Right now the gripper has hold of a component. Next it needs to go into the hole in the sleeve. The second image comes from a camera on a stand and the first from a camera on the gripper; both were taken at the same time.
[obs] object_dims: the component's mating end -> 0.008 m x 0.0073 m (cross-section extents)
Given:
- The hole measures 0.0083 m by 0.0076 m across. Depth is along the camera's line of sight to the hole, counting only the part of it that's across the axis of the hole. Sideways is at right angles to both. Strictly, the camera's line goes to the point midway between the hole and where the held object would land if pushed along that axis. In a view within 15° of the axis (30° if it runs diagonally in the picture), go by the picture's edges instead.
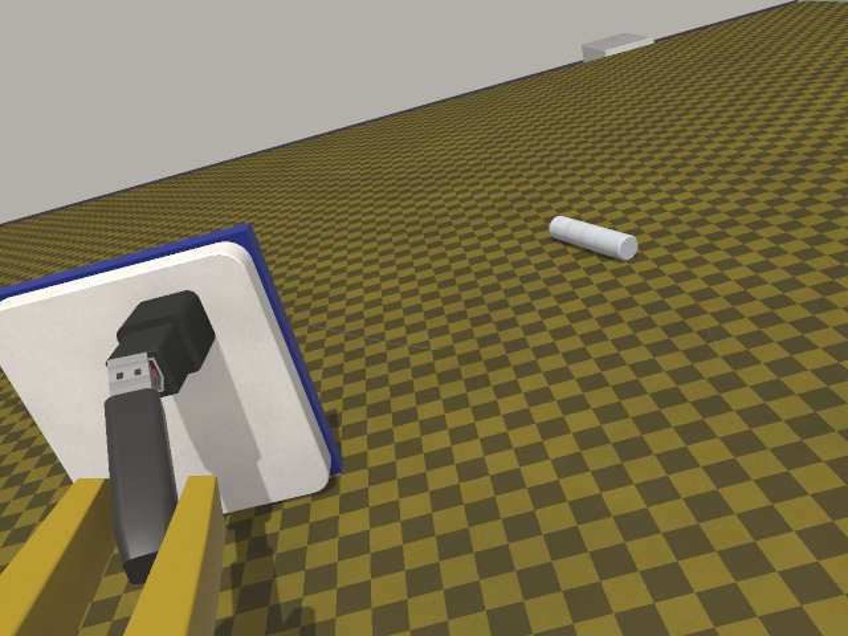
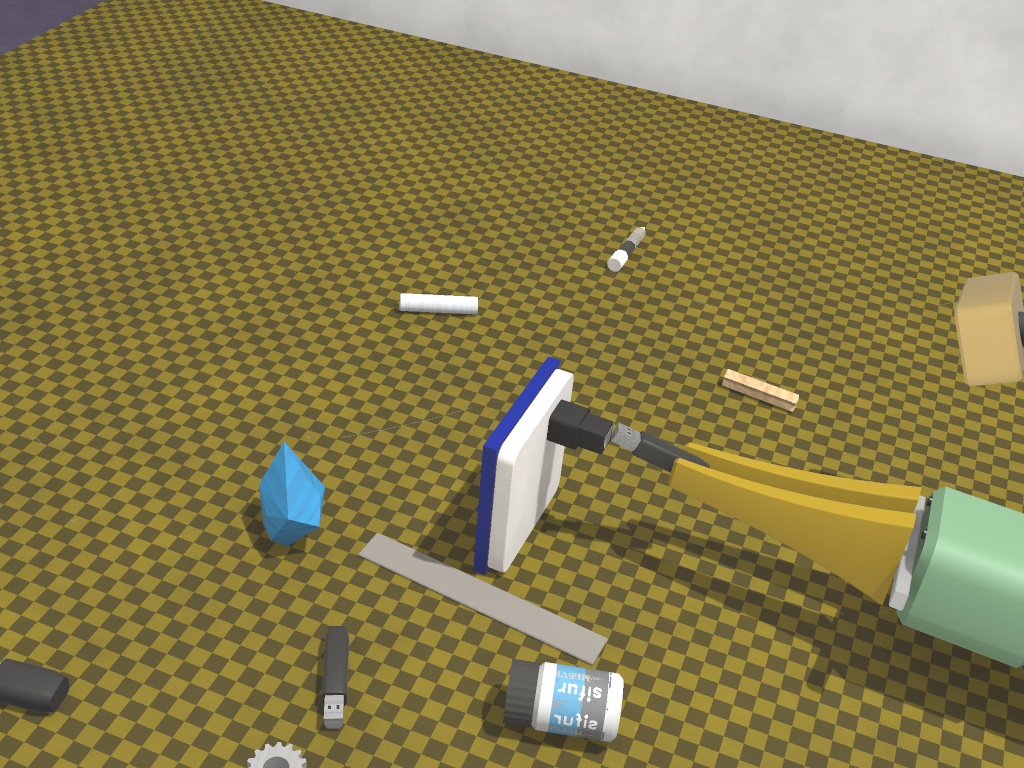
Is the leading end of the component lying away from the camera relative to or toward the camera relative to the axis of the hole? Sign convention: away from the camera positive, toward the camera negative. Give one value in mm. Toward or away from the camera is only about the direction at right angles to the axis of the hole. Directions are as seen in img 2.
-2.8
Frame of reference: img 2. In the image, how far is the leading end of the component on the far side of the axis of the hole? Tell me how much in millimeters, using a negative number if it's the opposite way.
-2.8
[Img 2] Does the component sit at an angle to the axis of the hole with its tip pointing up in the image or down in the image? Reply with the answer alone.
up
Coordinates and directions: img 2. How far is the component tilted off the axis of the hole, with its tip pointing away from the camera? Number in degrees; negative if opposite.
-25
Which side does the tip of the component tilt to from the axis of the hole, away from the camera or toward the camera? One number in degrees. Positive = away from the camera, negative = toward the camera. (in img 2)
-25
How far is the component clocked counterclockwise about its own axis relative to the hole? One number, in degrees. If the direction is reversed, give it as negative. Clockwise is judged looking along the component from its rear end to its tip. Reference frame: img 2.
-15
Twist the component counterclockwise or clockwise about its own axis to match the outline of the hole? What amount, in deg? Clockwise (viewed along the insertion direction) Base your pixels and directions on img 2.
counterclockwise, 15°
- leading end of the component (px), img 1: (130, 367)
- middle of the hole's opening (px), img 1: (142, 378)
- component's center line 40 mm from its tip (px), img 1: (148, 521)
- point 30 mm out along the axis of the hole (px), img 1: (89, 462)
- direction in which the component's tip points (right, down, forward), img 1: [-0.37, -0.65, 0.67]
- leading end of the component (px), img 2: (614, 432)
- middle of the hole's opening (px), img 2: (607, 438)
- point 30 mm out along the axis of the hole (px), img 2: (667, 458)
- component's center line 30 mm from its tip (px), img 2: (670, 458)
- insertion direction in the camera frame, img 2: [-0.91, -0.31, 0.28]
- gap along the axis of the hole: 2.8 mm
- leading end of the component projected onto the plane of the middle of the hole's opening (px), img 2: (609, 430)
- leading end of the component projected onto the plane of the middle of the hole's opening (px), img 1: (134, 360)
